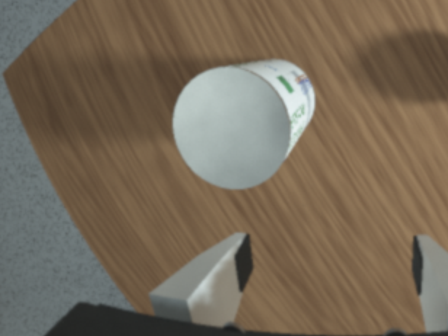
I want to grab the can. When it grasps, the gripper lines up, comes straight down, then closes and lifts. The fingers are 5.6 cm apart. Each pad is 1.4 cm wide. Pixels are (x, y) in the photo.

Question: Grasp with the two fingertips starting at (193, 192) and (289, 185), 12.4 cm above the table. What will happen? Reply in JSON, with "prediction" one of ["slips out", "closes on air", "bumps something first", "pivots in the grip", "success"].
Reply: {"prediction": "closes on air"}
